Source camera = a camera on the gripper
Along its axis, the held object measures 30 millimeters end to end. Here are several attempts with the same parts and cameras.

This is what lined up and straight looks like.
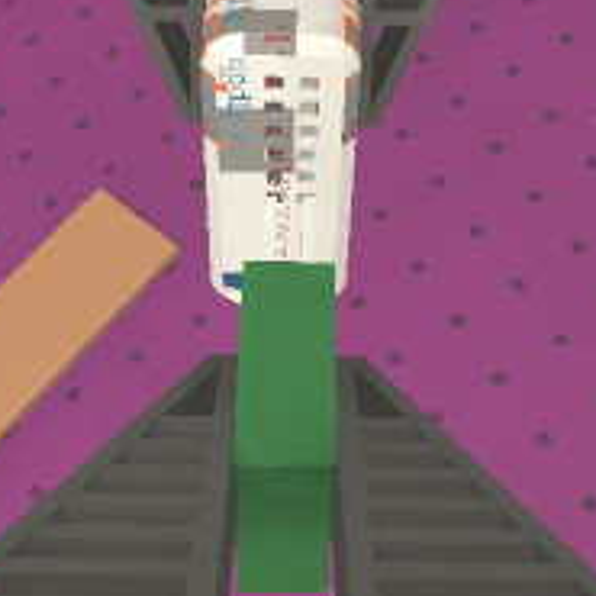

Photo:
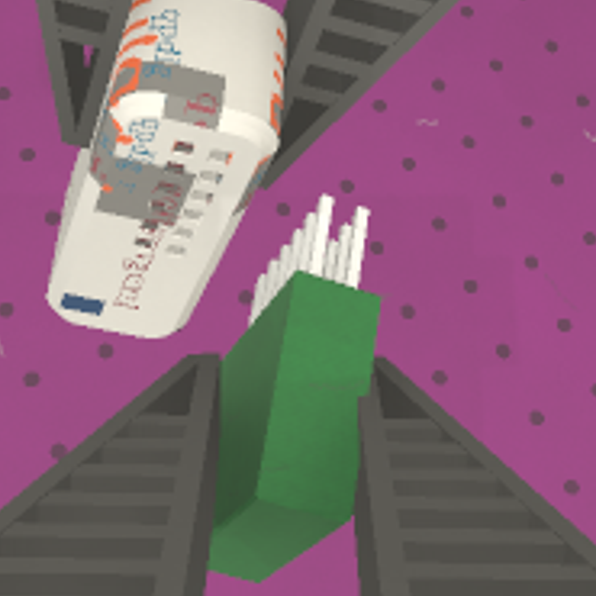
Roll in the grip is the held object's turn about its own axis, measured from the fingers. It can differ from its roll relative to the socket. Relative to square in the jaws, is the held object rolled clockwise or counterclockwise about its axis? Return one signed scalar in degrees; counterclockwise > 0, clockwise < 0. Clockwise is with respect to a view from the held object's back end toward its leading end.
-19
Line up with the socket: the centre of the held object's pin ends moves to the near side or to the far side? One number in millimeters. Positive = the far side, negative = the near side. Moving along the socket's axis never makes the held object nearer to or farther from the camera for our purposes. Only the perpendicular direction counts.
2.0
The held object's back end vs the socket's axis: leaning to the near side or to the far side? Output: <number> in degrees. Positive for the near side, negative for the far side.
-4
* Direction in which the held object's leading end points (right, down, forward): [0.15, -0.82, 0.55]

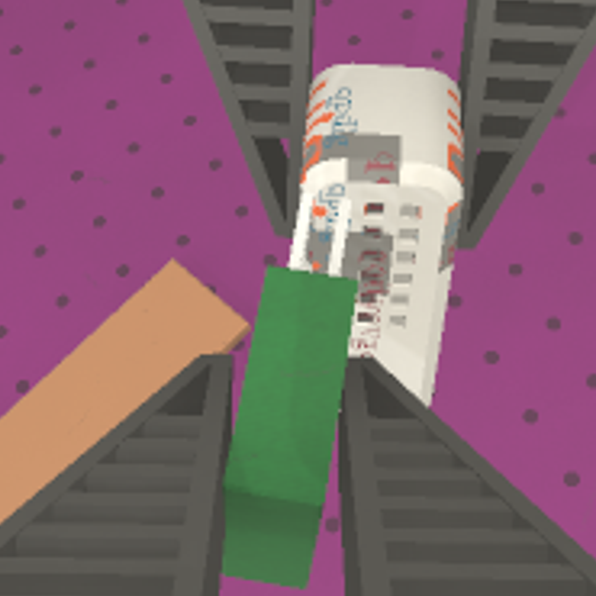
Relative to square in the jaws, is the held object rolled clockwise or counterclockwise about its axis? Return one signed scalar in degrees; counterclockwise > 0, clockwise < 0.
-2
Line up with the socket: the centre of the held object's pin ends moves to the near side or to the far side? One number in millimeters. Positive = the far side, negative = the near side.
9.1
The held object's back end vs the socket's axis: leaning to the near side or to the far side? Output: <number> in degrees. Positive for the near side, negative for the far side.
-10
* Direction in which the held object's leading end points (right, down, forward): [0.15, -0.81, 0.57]

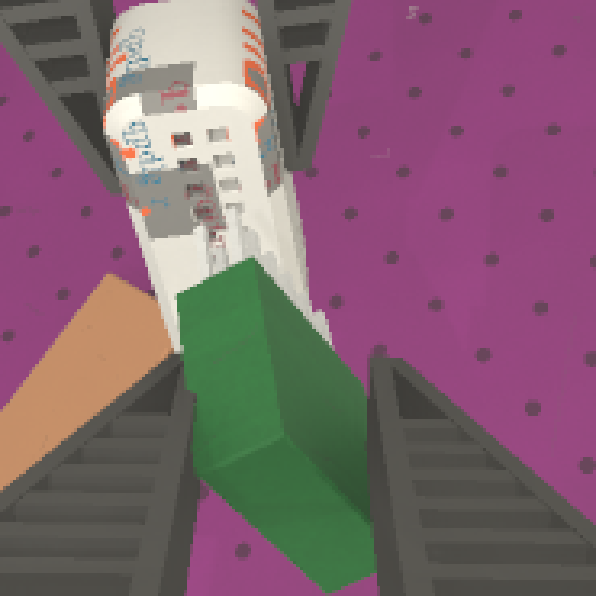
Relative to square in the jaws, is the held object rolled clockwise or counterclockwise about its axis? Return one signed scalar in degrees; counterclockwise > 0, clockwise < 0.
30
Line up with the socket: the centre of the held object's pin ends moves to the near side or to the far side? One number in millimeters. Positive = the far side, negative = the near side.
-2.1
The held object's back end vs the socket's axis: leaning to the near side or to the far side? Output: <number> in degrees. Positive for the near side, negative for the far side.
4
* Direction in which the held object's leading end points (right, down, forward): [-0.16, -0.63, 0.76]

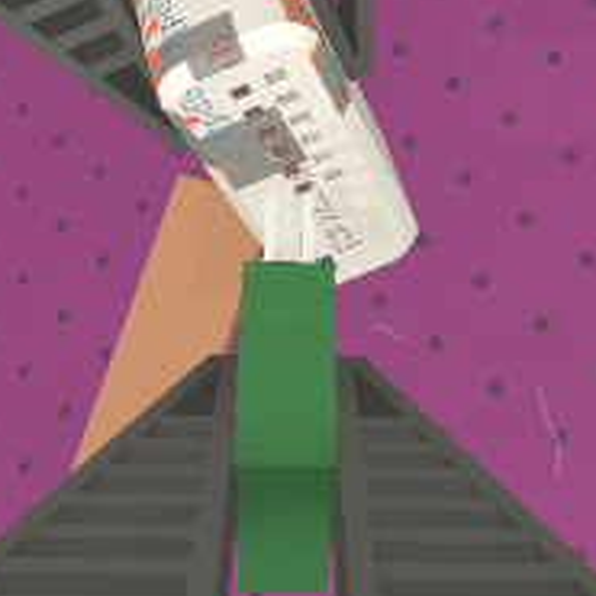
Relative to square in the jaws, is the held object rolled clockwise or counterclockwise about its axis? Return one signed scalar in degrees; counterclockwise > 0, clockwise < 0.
0
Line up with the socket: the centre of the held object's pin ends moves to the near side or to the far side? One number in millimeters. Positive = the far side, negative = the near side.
-6.5
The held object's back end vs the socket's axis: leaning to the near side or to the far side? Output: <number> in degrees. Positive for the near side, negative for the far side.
7
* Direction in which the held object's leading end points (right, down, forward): [0.00, -0.72, 0.69]

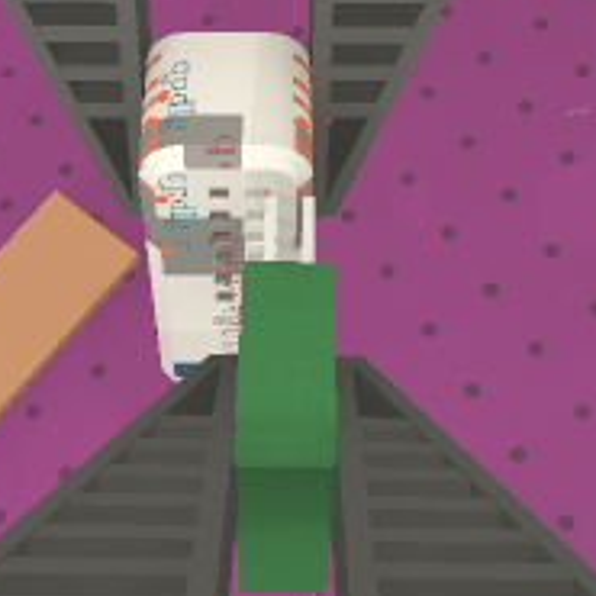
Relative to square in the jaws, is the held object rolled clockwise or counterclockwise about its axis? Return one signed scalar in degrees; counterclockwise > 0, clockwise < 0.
0
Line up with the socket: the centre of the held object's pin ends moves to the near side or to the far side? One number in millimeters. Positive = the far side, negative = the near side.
-0.2
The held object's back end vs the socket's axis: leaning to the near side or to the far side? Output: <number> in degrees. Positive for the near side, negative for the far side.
5
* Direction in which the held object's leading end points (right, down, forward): [0.00, -0.72, 0.69]
